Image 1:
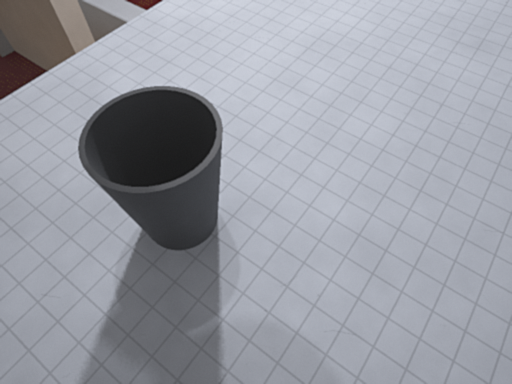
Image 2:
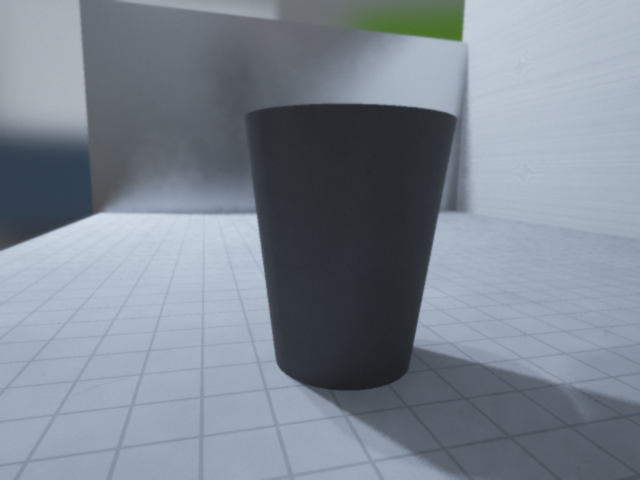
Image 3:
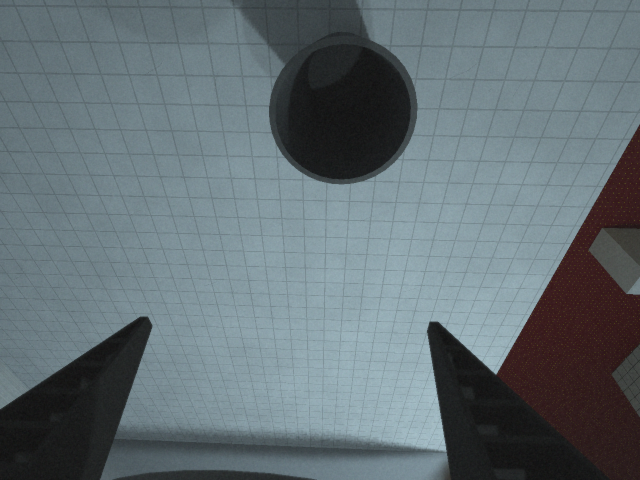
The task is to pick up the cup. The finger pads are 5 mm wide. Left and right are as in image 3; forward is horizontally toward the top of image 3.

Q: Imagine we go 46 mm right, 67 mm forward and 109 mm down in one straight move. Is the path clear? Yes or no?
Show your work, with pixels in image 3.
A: Path of the gripper's tip: (287, 323) to (403, 45)
Height above the table: 216 mm to 107 mm
Nothing is in the way.
Answer: Yes
